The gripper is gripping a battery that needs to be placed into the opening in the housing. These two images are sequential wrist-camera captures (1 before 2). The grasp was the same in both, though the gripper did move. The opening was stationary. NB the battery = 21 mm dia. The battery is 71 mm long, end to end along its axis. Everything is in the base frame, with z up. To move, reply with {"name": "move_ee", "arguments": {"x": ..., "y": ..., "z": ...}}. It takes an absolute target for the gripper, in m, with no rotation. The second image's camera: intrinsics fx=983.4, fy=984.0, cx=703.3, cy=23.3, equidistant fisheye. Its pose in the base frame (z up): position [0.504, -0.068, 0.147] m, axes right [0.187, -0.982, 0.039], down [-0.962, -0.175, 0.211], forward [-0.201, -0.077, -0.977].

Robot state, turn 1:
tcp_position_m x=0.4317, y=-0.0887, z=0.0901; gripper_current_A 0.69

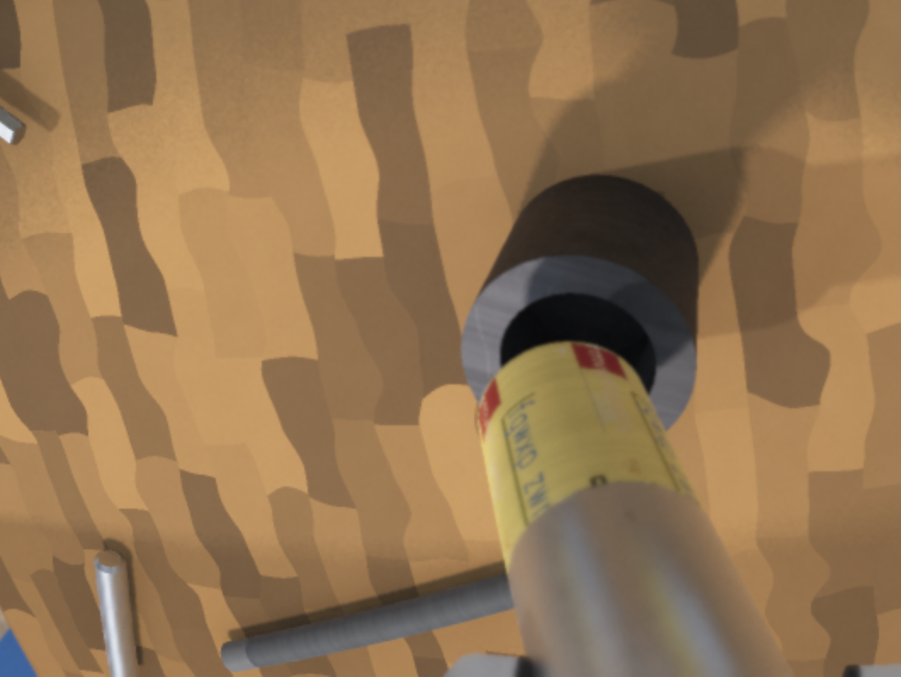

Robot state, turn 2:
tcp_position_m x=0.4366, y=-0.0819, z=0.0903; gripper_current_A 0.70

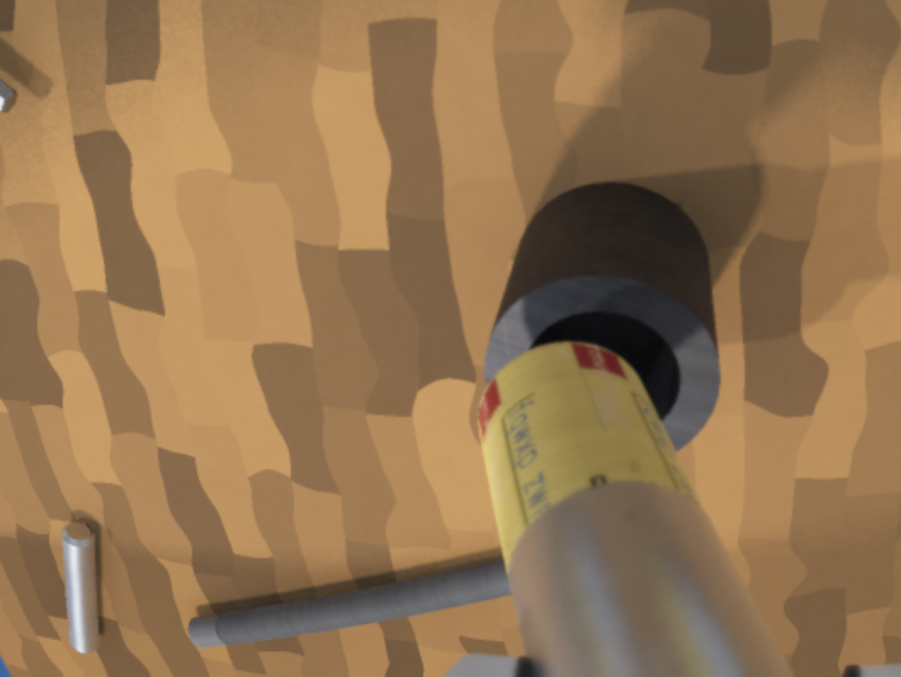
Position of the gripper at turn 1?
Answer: x=0.4317, y=-0.0887, z=0.0901
